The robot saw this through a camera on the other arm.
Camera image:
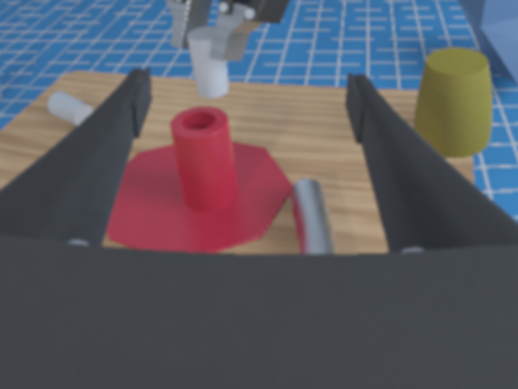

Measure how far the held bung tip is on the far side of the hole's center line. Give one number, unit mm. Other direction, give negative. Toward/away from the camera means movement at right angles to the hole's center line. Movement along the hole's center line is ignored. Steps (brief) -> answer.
Lower end at x=213, y=90, hole at x=198, y=120
Gap along the axis ≈ 11.1 mm
Pushed straight in, it lands at x=215, y=108
Its miss has a component of 10.2 px away from the camera
Scale that way ≈ 0.96 px/mm
Offset = 10.2 / 0.96 = 10.6 mm
Final answer: 10.6
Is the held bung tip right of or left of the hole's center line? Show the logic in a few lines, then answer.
Lower end at x=213, y=90, hole at x=198, y=120
Gap along the axis ≈ 11.1 mm
Pushed straight in, it lands at x=215, y=108
Its miss has a component of 18.5 px right
Scale that way ≈ 1.89 px/mm
Offset = 18.5 / 1.89 = 9.8 mm
Final answer: Right
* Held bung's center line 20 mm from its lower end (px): x=208, y=56
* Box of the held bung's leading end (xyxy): [197, 82, 228, 97]
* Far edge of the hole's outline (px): x=197, y=112
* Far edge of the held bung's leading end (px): x=211, y=83
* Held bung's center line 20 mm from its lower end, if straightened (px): x=208, y=56
